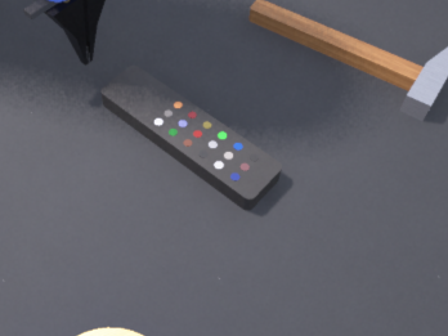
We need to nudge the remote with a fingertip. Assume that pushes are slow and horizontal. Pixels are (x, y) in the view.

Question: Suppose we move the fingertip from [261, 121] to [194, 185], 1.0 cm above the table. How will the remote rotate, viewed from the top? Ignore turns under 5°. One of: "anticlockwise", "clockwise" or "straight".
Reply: clockwise
